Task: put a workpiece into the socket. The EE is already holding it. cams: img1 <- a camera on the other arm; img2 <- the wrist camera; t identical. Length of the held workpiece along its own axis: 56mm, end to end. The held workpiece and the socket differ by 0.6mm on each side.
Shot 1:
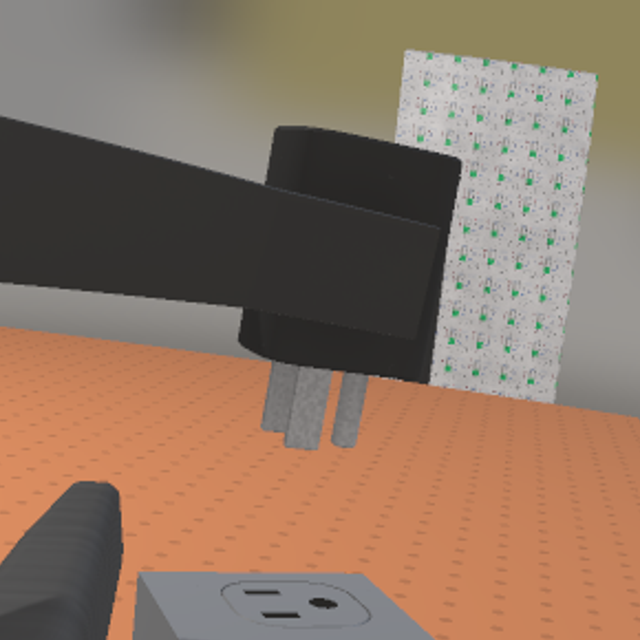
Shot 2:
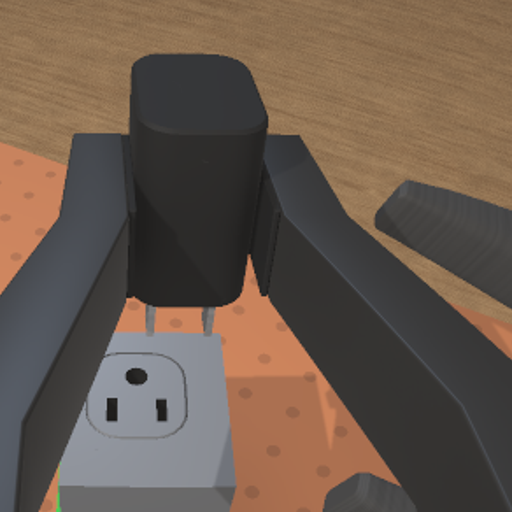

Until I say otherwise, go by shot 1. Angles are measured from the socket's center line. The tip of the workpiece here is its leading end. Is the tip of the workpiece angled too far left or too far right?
Too far left
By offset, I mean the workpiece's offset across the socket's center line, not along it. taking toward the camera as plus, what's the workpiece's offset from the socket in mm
+8.0 mm
